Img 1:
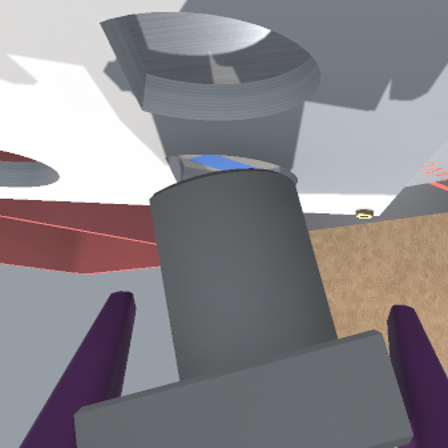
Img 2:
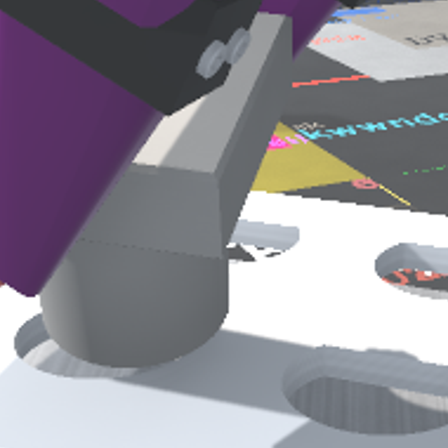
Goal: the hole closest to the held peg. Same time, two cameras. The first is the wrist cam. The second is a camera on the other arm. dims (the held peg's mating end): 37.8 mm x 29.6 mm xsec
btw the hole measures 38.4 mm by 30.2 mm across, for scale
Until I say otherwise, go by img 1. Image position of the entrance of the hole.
[219, 178]
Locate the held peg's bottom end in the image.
[214, 202]
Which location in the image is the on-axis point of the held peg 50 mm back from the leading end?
[265, 438]
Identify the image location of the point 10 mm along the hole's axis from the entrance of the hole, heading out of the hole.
[216, 218]
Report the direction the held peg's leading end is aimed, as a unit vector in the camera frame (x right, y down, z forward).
[-0.23, -0.88, 0.41]
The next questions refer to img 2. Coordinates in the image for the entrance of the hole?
[108, 333]
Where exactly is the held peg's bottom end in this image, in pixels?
[137, 305]
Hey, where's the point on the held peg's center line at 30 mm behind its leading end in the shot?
[123, 187]
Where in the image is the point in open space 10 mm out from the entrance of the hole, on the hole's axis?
[105, 290]
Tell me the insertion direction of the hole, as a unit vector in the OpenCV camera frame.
[-0.01, 0.92, 0.39]
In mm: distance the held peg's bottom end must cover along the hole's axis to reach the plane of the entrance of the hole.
8 mm
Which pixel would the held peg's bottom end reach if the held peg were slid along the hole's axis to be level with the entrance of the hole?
[139, 339]
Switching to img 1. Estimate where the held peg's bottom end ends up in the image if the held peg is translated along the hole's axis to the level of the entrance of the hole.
[216, 170]
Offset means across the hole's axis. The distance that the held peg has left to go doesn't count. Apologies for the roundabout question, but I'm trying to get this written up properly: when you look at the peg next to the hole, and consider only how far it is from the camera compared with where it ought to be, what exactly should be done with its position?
Move it farther from the camera
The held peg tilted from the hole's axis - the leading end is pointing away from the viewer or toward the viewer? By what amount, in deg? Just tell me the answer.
away, 8 degrees
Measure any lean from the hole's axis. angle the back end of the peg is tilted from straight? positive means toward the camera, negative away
+8°
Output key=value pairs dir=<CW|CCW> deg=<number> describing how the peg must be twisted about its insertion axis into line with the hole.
dir=CW deg=9
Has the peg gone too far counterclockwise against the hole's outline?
Yes
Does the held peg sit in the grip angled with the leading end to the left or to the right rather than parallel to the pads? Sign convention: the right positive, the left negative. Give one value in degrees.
-16
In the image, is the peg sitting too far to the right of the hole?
No
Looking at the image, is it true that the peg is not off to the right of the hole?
Yes
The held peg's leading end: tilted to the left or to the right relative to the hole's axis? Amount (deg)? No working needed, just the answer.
left, 15 degrees
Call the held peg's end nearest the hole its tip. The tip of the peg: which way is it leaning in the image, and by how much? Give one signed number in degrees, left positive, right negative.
15°
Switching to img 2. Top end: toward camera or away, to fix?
away
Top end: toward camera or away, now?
toward
